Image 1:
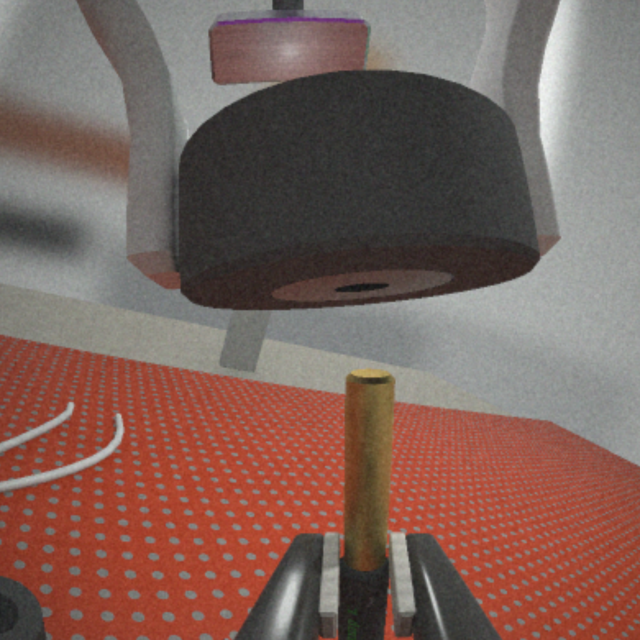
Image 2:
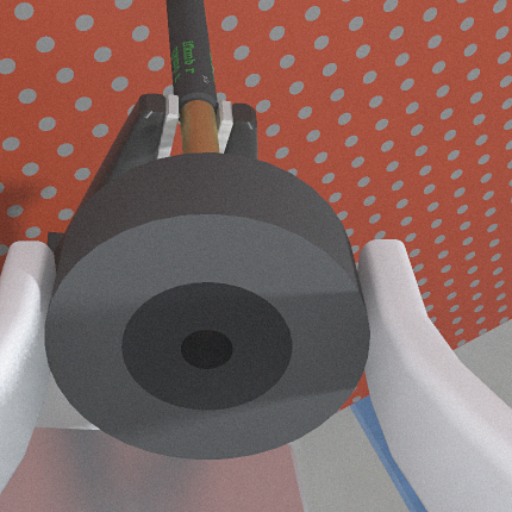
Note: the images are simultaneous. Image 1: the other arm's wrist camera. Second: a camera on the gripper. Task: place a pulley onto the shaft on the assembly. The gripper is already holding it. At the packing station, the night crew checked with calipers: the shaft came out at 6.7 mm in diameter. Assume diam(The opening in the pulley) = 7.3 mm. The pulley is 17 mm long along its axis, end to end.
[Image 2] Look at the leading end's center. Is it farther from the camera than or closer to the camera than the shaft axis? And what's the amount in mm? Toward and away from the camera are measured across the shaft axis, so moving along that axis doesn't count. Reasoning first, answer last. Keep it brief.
Image 2: leading end at (206, 277), shaft at (209, 226)
Image 1: leading end at (361, 287), shaft at (370, 372)
Let g be the gap along the axis, d the offset away from image 2's camera, and s the offset to the right in image 2
s ≈ -1.3 mm
In image 2 it looks 7.8 mm out along the axis: 0.71 g + 0.71 d = 7.8
In image 1 it looks 10.9 mm out along the axis: 0.97 g - 0.21 d + 0.07 s = 10.9
Solving: g = 11.3 mm, d = -0.3 mm
Answer: closer, 0.3 mm
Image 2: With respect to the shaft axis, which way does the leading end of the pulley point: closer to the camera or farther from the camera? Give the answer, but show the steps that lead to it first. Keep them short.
If it were straight, the pulley would be seen about 48° from end-on
It's seen about 37° from end-on
Its tail end leans 48 - 37 = 11° closer to the camera, so its leading end points farther from the camera
Answer: farther
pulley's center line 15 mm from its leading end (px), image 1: (351, 179)
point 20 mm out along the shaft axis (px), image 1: (372, 220)
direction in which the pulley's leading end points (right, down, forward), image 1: [0.09, 1.00, 0.01]
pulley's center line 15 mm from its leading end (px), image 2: (206, 342)
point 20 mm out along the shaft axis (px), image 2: (219, 321)
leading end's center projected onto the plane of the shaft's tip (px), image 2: (201, 226)
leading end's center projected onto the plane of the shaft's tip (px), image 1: (360, 373)
